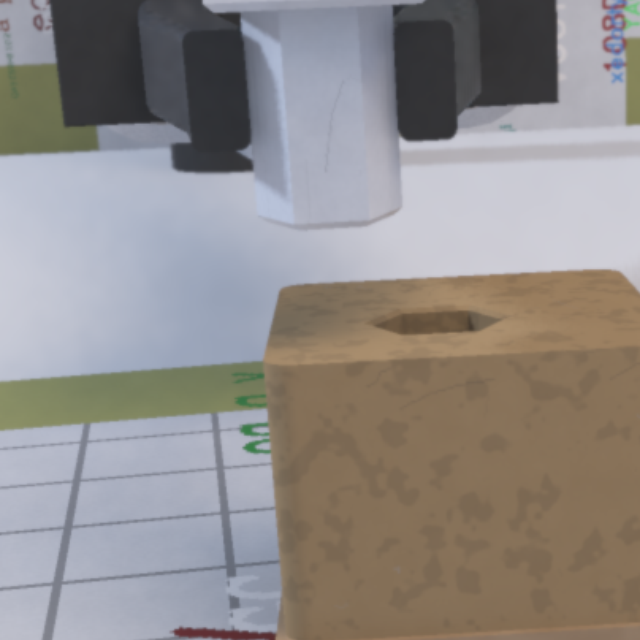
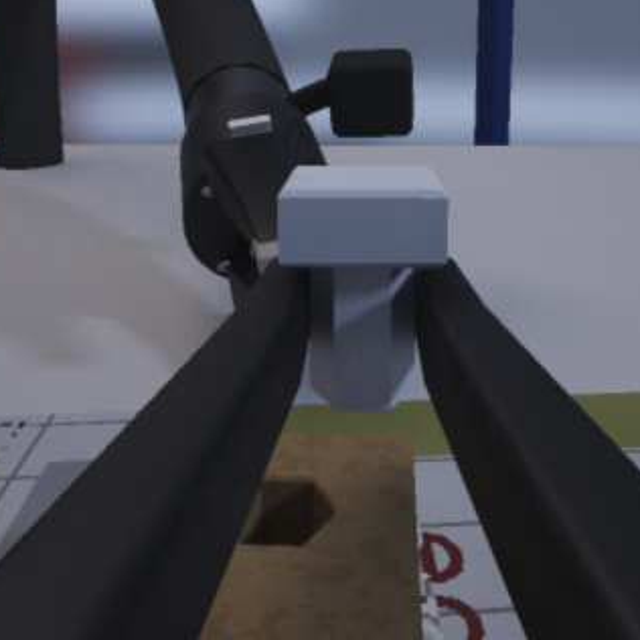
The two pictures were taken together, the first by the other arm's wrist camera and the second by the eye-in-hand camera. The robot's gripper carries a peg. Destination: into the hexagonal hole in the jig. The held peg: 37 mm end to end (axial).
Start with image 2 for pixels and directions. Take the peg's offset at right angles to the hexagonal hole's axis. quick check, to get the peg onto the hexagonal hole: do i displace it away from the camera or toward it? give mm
toward the camera, 8 mm
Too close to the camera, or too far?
Too far.
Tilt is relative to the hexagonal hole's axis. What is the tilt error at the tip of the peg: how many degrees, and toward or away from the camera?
2° toward the camera
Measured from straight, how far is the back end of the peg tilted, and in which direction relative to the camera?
2°, away from the camera
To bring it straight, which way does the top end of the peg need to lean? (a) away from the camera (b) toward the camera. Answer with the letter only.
b
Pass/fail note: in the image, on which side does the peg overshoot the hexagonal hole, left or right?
Right
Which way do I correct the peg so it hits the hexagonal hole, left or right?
left
